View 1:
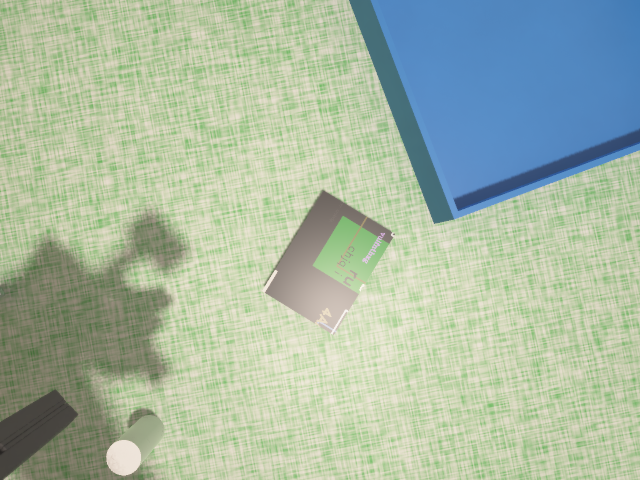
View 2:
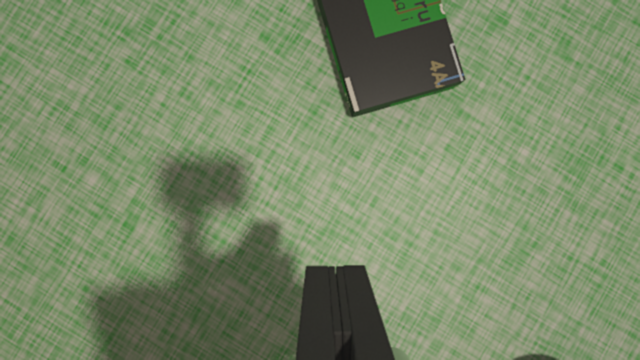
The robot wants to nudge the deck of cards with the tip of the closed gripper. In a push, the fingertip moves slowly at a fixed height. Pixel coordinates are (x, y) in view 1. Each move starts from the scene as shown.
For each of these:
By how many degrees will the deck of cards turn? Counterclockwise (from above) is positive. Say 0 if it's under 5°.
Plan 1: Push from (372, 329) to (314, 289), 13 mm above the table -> -32
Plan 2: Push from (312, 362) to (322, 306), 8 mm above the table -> 0
